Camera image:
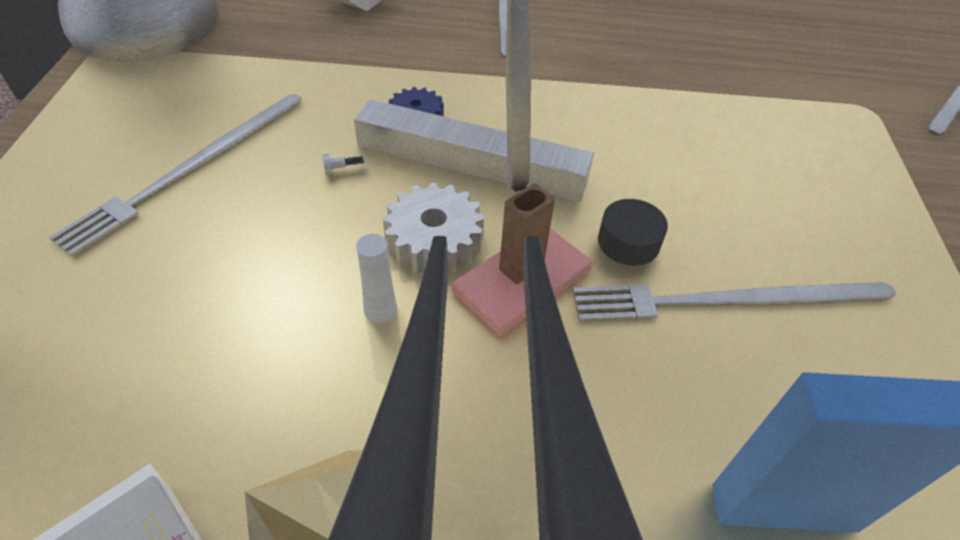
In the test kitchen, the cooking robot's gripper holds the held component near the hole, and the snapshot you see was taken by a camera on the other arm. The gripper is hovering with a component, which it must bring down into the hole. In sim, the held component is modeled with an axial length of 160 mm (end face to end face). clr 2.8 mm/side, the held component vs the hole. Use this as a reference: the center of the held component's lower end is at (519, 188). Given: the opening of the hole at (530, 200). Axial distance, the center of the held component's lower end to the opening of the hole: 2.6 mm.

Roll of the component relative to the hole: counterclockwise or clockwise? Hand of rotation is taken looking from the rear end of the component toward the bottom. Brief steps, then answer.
Across its bottom, its midline runs from (512, 190) to (525, 187)
Matched to the hole, that would run from (514, 192) to (523, 185)
So it's rolled about 21° clockwise
=> Clockwise
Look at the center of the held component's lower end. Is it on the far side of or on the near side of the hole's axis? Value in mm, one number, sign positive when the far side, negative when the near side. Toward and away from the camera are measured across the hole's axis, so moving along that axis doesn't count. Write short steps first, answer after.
Bottom at (519, 188), hole at (530, 200)
Gap along the axis ≈ 2.6 mm
Pushed straight in, it lands at (518, 193)
Its miss has a component of 5.4 px to the far side
Scale that way ≈ 1.6 px/mm
Offset = 5.4 / 1.6 = 3.4 mm
=> 3.4
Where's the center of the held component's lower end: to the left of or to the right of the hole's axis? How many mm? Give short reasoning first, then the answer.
Bottom at (519, 188), hole at (530, 200)
Gap along the axis ≈ 2.6 mm
Pushed straight in, it lands at (518, 193)
Its miss has a component of 12.3 px left
Scale that way ≈ 2.3 px/mm
Offset = 12.3 / 2.3 = 5.3 mm
=> Left, 5.3 mm
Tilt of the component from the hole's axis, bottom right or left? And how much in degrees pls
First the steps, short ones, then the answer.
Bottom at (519, 188)
50 mm back along its center line: (518, 90)
If it were straight, that would be at (529, 90)
The difference has a component of 11.1 px left
At about 2.67 px/mm, that's 11.1 / 2.67 = 4.2 mm
Its rear end leans asin(4.2 / 50) = 5° that way, so its bottom points right
=> Right, 5°
